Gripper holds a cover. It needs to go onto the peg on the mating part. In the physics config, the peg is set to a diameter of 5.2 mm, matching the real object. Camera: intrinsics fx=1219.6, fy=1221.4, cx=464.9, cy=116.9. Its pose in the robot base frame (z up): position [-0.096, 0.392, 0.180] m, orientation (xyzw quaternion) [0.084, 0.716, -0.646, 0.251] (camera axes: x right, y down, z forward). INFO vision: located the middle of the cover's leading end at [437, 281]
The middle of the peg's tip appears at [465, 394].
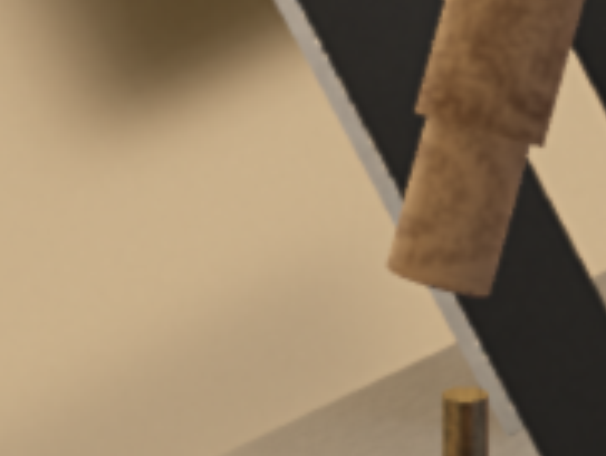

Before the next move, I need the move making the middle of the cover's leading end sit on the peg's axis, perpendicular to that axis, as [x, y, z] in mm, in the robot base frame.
[-2.6, -0.6, -1.4]
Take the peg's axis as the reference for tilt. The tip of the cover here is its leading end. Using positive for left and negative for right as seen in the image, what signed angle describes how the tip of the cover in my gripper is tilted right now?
15°
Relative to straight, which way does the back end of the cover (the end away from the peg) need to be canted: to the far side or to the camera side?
Camera side
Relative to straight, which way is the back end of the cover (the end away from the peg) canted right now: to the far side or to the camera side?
Far side
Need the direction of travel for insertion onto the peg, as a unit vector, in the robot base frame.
[0.47, 0.06, -0.88]
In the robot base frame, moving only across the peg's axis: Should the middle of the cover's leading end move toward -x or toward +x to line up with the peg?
-x
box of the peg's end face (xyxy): [441, 386, 488, 401]
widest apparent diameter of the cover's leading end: 107 px
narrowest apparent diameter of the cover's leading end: 14 px
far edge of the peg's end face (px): [465, 386]
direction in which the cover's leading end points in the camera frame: [-0.27, 0.96, 0.00]
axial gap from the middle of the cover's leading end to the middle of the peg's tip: 12.5 mm
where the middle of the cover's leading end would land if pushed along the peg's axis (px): [437, 393]
